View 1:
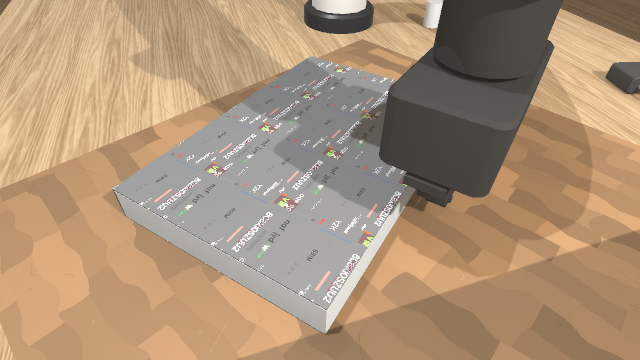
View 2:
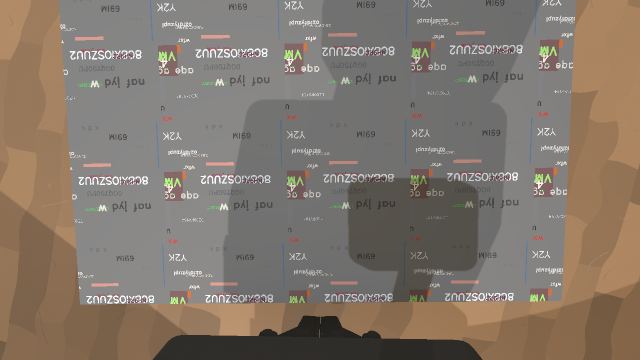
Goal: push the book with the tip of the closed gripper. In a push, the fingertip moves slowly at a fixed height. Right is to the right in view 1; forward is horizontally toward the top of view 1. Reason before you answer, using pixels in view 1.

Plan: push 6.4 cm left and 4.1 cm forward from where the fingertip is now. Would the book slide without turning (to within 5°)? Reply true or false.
Center of mass: [315, 150]
Path: [439, 195] to [335, 153]
Looking along the push, its line passes 0.2 cm right of the center of mass.
That leaves almost no lever to turn it.
Answer: true
